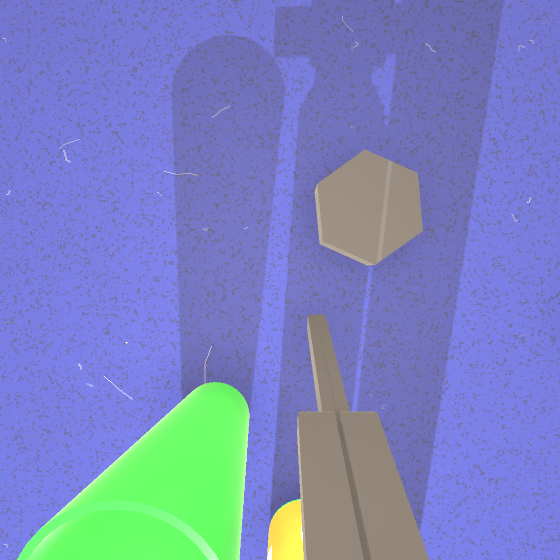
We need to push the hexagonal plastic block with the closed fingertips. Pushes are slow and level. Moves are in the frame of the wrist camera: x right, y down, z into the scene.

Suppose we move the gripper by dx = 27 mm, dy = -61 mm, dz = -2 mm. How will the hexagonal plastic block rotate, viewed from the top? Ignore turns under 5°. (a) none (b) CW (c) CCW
a
